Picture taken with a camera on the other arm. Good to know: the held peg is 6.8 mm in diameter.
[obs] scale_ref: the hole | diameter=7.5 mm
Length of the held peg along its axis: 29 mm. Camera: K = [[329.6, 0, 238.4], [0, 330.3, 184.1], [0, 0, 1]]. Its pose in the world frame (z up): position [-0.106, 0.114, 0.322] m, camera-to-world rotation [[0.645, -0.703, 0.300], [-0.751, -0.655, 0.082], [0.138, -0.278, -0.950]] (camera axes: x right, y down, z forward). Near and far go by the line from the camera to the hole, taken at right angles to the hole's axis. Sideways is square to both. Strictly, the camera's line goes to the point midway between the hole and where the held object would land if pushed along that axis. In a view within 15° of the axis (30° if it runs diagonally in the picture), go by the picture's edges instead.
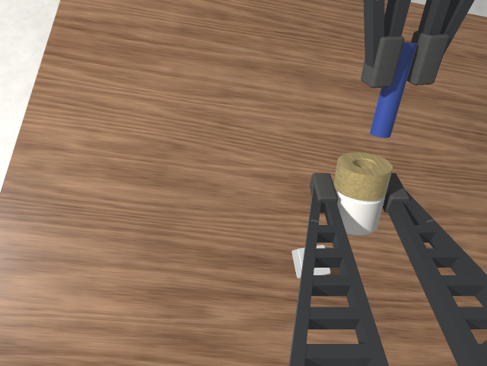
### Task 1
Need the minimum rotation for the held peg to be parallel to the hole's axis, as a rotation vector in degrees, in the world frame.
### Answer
[-1, -2, 2]

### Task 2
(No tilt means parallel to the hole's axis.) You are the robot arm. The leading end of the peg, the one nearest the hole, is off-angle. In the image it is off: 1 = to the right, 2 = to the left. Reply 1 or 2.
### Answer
2

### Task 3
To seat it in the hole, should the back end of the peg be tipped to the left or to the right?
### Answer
left

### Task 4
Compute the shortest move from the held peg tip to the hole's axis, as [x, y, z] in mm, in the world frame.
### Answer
[-4.7, 2.2, 1.4]

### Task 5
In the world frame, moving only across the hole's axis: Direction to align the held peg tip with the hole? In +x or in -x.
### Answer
-x

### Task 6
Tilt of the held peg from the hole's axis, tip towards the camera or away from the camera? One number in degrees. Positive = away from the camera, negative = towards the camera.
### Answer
-1.7

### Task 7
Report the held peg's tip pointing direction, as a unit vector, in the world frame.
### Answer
[-0.50, -0.49, -0.71]

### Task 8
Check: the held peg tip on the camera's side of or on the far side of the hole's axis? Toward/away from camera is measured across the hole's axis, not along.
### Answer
far side

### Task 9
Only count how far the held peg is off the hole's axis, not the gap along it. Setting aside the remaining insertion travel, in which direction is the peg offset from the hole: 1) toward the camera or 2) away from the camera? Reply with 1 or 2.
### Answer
2

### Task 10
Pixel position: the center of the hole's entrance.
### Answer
[364, 163]

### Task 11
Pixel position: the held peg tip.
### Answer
[380, 134]

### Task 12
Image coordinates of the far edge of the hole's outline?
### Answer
[365, 158]

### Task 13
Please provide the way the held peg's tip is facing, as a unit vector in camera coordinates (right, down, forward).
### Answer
[-0.05, 0.87, 0.49]

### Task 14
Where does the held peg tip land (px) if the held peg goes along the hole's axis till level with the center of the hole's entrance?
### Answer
[374, 159]

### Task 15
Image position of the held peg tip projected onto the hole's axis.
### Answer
[369, 137]
